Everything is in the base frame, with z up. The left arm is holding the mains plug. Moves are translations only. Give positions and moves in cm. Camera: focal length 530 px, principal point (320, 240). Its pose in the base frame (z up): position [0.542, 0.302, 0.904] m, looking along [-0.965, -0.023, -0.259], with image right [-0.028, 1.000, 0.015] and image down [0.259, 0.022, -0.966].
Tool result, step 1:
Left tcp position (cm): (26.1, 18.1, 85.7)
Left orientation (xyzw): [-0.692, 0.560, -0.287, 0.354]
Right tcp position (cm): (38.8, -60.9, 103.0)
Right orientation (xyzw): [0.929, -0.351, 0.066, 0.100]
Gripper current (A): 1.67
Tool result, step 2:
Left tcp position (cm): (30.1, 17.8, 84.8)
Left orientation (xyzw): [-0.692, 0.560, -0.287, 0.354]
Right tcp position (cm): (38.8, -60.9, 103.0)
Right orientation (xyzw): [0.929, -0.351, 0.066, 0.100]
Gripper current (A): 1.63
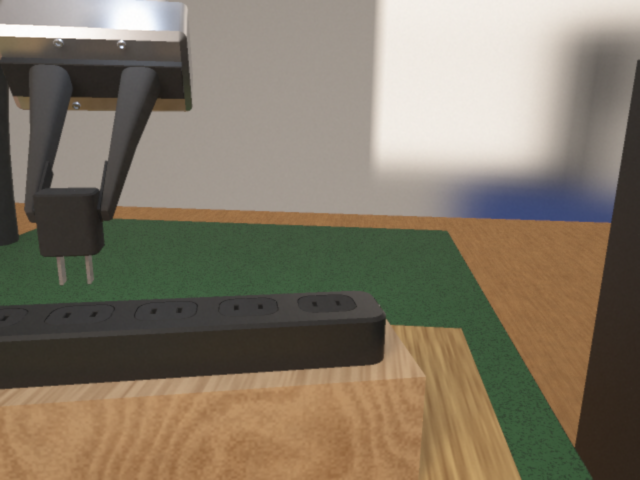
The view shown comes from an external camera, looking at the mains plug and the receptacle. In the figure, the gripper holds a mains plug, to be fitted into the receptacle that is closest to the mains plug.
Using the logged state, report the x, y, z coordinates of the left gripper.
(30.1, 17.8, 84.8)
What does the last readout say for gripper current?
1.63 A
